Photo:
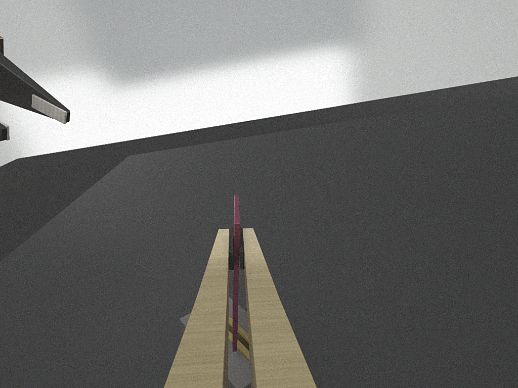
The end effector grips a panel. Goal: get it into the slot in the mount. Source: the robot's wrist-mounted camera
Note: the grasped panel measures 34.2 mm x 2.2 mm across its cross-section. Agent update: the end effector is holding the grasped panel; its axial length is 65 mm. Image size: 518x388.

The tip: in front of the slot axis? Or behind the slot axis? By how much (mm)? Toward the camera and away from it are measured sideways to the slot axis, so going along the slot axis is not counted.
in front, 3.2 mm
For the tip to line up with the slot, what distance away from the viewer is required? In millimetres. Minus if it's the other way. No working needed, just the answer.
3.2
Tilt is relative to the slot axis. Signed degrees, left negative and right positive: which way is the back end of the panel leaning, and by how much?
+2°
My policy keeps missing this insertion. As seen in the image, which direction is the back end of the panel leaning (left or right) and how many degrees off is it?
Right, 2 degrees
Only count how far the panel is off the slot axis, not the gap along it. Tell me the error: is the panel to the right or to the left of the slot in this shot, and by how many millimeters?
To the right, 1.6 millimeters
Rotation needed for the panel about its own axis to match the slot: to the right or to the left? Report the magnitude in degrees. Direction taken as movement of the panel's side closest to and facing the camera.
right, 36 deg
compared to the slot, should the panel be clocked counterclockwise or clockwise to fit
counterclockwise
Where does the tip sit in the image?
(234, 324)
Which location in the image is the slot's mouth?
(231, 328)
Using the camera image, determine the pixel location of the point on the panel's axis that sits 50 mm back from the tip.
(236, 237)
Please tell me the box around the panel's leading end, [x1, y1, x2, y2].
[232, 301, 237, 352]
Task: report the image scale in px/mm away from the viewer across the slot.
1.4
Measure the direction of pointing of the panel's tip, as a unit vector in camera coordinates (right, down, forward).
[-0.04, 0.95, 0.30]
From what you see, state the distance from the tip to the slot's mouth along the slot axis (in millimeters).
6.0 mm
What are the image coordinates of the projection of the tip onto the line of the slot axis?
(231, 319)
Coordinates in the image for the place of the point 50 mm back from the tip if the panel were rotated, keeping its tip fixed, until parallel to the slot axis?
(231, 238)
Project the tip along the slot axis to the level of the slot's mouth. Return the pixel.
(234, 333)
